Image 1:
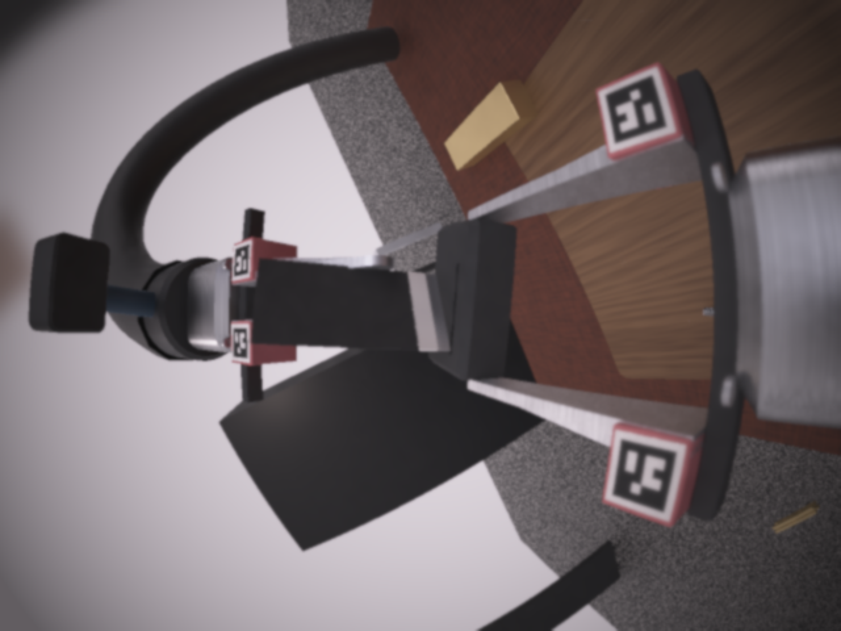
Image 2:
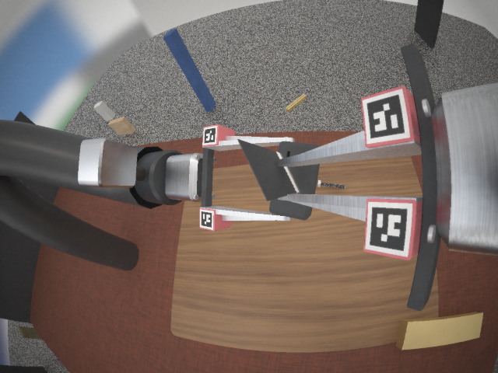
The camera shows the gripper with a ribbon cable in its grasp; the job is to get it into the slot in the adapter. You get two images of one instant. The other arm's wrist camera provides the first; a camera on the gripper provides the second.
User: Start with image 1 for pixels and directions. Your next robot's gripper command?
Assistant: Turn the ribbon cable 36° clockwise, as seen from its rear end. Move the ribbon cable 3.8 mm to the near side. Then push it straight in.
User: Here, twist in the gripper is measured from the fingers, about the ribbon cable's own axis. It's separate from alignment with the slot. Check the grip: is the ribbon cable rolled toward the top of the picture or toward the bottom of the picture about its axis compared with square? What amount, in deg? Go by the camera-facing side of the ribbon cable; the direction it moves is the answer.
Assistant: Up, 27°
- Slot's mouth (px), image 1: (453, 309)
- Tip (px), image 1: (442, 310)
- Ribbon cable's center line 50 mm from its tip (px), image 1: (279, 299)
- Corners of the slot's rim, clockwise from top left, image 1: (456, 264), (458, 264), (450, 355), (448, 354)
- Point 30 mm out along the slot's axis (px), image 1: (357, 306)
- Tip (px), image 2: (290, 172)
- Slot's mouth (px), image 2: (285, 172)
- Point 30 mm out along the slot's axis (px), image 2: (270, 169)
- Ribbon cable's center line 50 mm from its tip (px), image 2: (259, 169)
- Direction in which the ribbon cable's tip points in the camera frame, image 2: [0.44, -0.04, 0.90]
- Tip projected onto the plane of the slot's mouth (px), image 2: (291, 172)
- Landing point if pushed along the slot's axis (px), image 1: (448, 311)
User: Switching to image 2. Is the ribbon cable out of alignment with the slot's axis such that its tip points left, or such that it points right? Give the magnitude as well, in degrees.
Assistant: Right, 1°
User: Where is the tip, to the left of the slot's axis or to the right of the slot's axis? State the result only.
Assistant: Right
